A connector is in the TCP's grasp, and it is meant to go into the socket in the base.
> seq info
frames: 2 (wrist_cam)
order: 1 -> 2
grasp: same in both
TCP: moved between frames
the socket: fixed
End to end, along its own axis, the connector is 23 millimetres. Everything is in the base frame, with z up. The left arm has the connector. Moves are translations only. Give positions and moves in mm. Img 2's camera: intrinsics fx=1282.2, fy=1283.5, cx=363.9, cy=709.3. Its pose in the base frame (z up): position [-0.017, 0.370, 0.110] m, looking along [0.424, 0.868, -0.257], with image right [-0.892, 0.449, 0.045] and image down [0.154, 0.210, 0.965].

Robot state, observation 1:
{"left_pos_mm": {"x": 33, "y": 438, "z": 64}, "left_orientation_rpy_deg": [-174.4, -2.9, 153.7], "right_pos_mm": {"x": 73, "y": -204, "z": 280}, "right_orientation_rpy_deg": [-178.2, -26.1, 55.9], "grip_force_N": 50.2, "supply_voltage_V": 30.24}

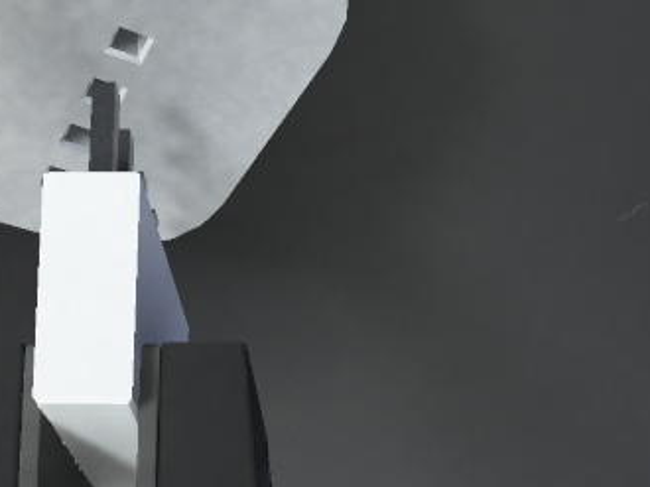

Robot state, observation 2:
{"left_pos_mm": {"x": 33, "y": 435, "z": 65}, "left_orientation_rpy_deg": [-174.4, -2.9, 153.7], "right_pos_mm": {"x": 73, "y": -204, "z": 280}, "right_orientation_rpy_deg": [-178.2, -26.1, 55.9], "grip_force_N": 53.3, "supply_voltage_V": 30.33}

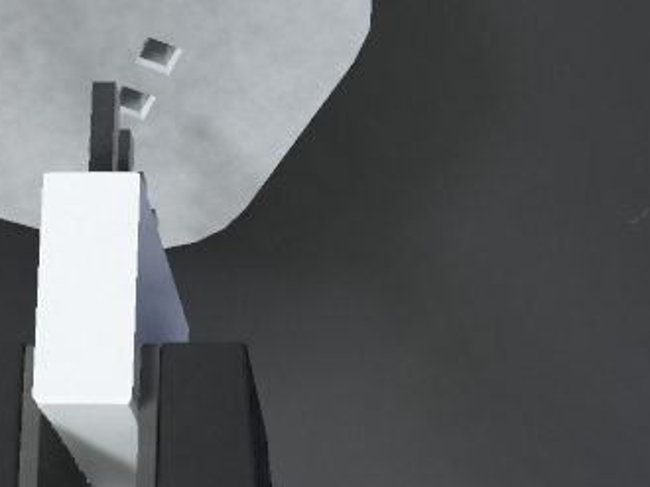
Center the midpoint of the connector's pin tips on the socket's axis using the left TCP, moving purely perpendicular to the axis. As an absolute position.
{"x": 34, "y": 436, "z": 65}
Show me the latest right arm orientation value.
[-178.2, -26.1, 55.9]
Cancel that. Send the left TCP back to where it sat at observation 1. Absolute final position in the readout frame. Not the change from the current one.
{"x": 33, "y": 438, "z": 64}
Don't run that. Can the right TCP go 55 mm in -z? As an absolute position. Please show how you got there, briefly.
Now at {"x": 73, "y": -204, "z": 280}
Move by {"x": 0, "y": 0, "z": -55}
x: 73 + 0 = 73
y: -204 + 0 = -204
z: 280 - 55 = 225
=> {"x": 73, "y": -204, "z": 225}
